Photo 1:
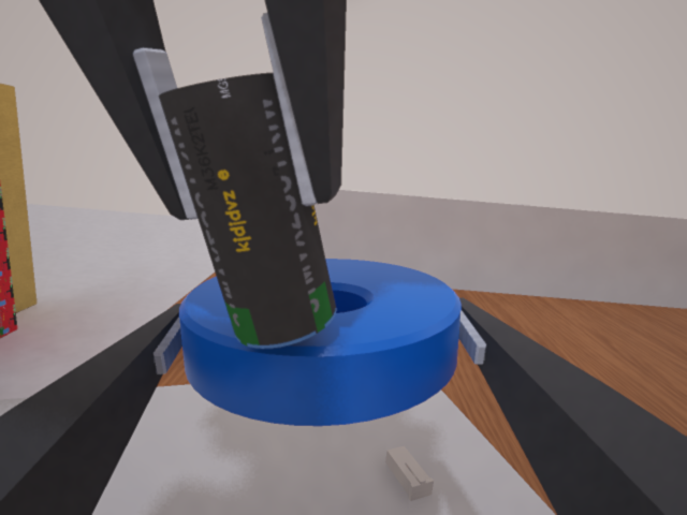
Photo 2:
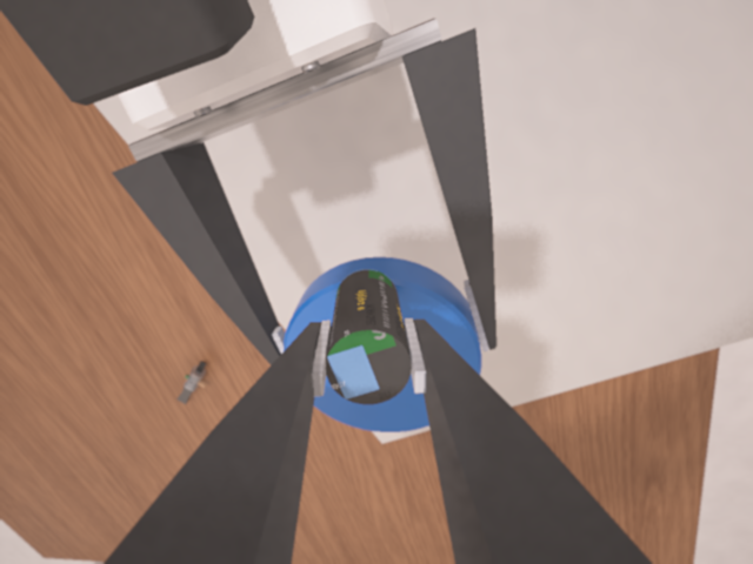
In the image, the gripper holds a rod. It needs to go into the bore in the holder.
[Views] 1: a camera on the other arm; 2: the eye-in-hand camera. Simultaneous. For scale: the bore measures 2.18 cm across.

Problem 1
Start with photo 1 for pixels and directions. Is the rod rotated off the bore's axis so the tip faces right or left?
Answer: Right
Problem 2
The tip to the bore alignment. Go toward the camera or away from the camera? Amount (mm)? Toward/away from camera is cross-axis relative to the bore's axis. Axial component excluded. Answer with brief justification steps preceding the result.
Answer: Photo 1: tip at (286, 318), bore at (325, 296)
Photo 2: tip at (367, 298), bore at (372, 353)
Let g be the gap along the axis, d the offset away from photo 1's camera, and s the offset to the right in photo 1
s ≈ -9.0 mm
In photo 1 it looks -4.3 mm out along the axis: 0.95 g + 0.32 d + 0.01 s = -4.3
In photo 2 it looks -4.9 mm across the axis (right is positive): 0.51 d - 0.86 s = -4.9
Solving: g = 3.9 mm, d = -24.8 mm
=> Away, 24.8 mm
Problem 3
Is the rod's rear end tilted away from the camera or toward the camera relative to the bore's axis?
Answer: Toward
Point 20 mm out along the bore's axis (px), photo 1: (324, 220)
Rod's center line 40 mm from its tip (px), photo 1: (230, 107)
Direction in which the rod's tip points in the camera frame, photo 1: [0.18, 0.92, 0.35]
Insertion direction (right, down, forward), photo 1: [0.00, 0.97, 0.23]
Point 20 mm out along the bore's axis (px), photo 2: (364, 392)
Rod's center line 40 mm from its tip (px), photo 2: (368, 361)
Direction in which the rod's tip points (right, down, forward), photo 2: [-0.03, -0.35, 0.94]
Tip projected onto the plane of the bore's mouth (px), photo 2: (368, 291)
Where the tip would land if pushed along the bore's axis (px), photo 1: (286, 337)
